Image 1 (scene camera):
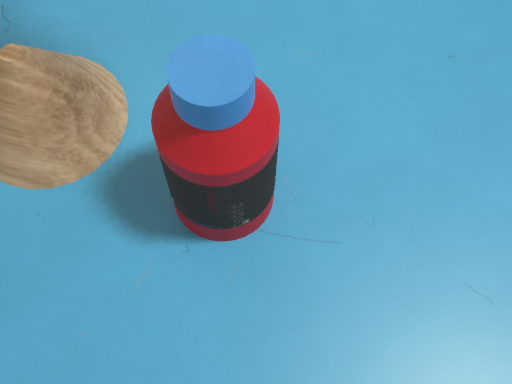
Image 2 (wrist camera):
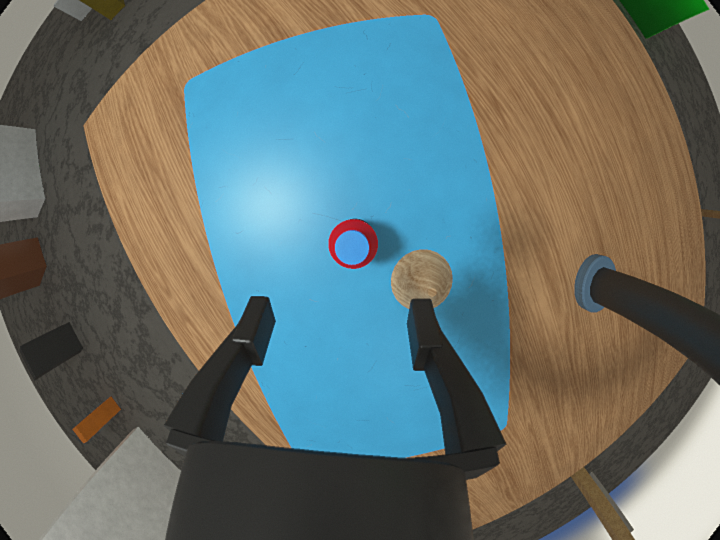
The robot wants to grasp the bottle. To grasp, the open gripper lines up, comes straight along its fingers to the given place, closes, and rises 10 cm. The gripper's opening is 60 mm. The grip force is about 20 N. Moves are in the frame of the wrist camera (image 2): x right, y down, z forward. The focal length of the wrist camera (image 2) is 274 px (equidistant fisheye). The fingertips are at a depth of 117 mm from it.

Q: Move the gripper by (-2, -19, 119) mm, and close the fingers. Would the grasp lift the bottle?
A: No

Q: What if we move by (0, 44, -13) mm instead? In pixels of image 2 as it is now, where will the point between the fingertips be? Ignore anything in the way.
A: (338, 415)

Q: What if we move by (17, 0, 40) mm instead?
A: (373, 301)

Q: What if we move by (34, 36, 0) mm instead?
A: (414, 386)

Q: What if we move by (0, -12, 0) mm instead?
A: (339, 283)

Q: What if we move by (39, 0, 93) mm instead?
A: (398, 293)

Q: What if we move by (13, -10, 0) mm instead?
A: (369, 288)

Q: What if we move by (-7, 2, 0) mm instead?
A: (323, 316)

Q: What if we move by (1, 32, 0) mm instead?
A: (342, 380)
